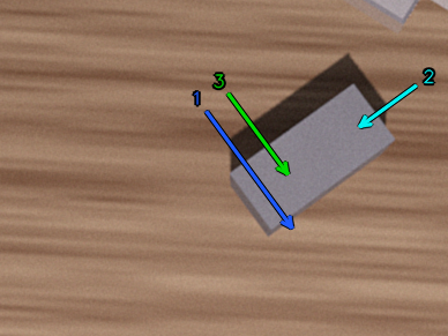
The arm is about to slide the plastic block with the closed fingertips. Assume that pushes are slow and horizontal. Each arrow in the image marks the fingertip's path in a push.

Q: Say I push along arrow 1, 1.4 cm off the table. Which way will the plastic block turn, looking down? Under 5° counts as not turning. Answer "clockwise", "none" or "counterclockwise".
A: counterclockwise
